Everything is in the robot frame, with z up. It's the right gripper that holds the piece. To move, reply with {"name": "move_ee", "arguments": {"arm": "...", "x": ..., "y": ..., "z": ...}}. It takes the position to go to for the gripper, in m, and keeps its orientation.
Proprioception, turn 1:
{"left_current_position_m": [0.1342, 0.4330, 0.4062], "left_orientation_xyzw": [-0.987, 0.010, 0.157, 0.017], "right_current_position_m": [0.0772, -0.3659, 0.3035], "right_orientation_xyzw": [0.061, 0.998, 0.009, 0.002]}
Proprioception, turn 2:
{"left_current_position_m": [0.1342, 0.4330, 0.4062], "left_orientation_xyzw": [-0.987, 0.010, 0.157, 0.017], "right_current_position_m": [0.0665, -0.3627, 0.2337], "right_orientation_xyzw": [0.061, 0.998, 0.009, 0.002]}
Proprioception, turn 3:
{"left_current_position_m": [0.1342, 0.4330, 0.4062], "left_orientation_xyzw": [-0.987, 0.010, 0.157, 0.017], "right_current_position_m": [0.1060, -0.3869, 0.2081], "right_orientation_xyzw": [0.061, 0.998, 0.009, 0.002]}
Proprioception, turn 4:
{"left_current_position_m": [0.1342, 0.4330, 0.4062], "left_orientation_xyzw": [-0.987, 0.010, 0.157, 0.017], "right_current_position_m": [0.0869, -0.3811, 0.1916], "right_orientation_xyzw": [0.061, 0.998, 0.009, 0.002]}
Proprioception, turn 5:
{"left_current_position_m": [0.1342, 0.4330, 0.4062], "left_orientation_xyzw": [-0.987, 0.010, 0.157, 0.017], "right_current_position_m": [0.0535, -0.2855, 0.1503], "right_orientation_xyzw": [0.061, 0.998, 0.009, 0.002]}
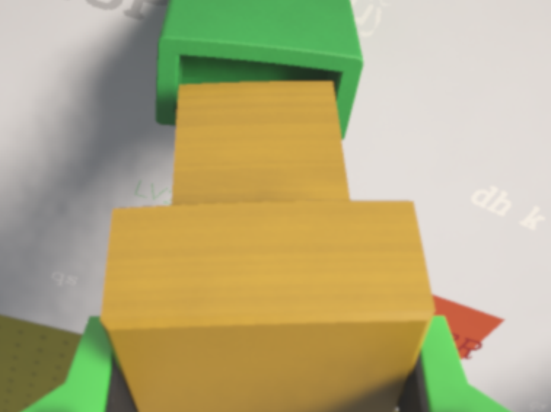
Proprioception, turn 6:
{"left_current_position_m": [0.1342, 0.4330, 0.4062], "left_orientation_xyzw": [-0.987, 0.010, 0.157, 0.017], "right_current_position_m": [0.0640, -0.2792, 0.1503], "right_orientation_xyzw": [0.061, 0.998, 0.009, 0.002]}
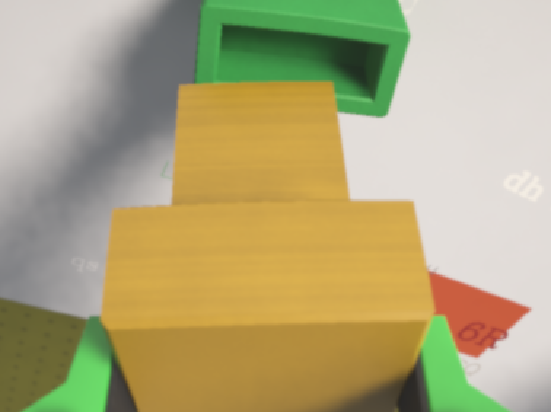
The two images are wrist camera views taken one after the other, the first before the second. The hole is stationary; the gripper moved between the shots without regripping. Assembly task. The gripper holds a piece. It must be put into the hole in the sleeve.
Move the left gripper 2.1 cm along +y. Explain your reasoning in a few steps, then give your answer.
Now at [0.1342, 0.4330, 0.4062]
Move by [0.0000, 0.0210, 0.0000]
x: 0.1342 + 0.0000 = 0.1342
y: 0.4330 + 0.0210 = 0.4540
z: 0.4062 + 0.0000 = 0.4062
=> {"name": "move_ee", "arguments": {"arm": "left", "x": 0.1342, "y": 0.4540, "z": 0.4062}}
